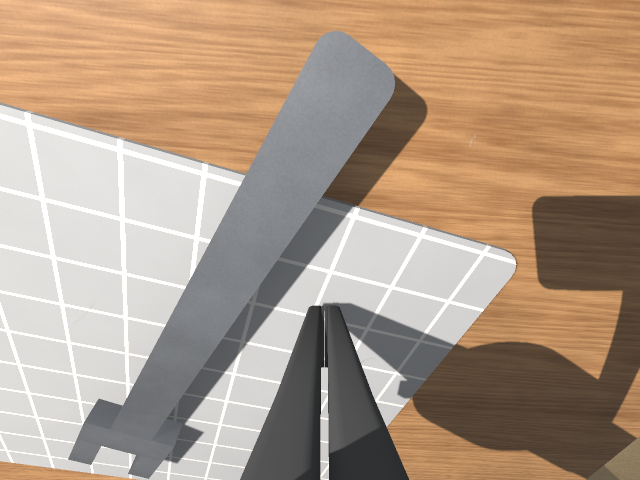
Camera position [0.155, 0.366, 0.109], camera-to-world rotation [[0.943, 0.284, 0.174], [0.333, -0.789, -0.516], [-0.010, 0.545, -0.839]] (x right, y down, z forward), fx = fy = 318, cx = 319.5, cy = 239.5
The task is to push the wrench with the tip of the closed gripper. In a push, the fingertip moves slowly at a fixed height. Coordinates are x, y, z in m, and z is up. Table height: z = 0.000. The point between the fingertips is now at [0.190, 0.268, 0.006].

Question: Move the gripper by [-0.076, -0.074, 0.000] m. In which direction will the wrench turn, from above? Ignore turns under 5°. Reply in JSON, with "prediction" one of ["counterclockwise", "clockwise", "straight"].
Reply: {"prediction": "straight"}

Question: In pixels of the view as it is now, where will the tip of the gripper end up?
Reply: [141, 366]

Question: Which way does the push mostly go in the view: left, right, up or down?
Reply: left
